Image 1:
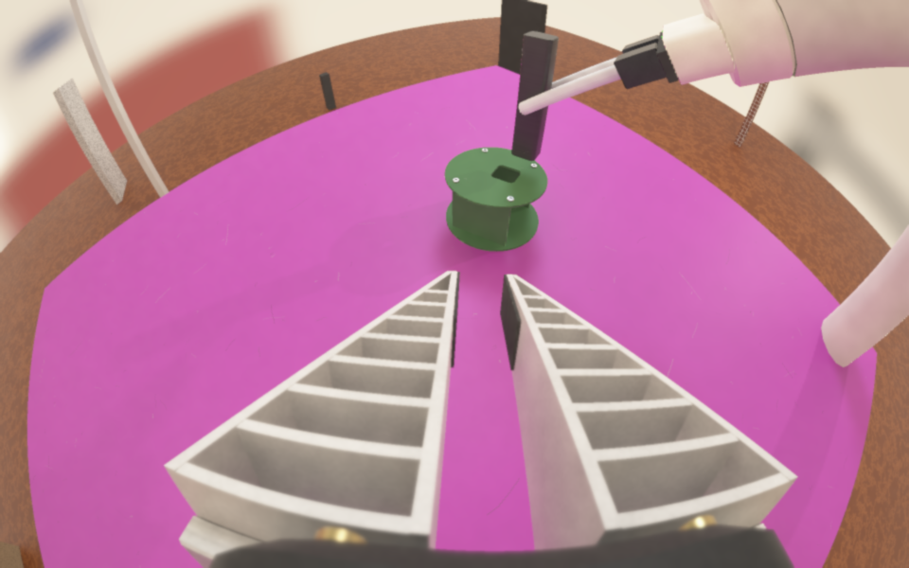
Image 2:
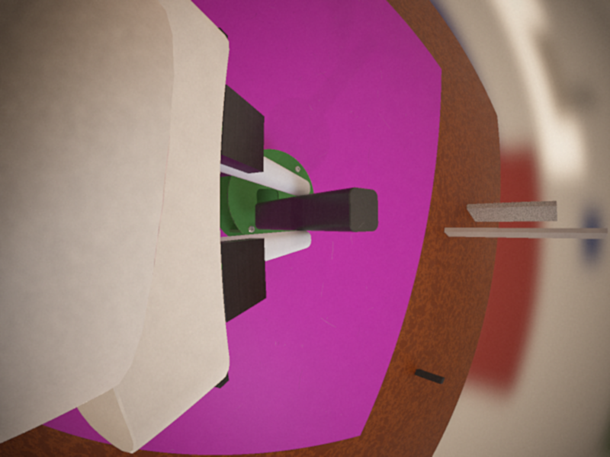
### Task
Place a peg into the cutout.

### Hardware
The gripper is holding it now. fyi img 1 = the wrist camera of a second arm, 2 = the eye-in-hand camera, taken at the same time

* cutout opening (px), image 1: (506, 173)
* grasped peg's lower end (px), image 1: (525, 153)
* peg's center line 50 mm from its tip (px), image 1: (533, 100)
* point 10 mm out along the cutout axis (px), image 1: (507, 164)
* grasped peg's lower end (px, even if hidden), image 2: (266, 215)
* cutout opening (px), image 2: (268, 201)
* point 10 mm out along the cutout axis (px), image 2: (273, 200)
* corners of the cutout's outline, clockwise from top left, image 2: (256, 188), (278, 189), (279, 213), (257, 213)
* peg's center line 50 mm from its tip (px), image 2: (302, 213)
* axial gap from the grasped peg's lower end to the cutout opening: 18 mm
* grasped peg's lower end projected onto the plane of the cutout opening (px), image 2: (257, 216)
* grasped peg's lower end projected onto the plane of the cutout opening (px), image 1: (523, 169)

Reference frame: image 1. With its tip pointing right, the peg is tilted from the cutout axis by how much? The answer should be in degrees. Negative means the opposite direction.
0

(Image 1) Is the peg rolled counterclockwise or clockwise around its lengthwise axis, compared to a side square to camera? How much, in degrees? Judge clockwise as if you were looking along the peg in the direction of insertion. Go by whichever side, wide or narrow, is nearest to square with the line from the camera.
clockwise, 17°

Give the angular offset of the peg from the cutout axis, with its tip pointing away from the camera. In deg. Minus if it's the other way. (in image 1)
0

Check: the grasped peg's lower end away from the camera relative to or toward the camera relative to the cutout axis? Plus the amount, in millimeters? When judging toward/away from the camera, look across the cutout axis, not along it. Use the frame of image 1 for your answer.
away, 10 mm

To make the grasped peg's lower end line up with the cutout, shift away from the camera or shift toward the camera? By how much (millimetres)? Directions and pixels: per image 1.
toward, 10 mm

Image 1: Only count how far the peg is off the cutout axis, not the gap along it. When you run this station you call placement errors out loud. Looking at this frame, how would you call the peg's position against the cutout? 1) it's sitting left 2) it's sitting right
2

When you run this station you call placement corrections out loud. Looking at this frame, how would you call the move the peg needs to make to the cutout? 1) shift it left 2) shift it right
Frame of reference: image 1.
1

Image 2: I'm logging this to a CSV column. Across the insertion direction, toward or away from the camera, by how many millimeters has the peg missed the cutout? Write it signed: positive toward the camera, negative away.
13
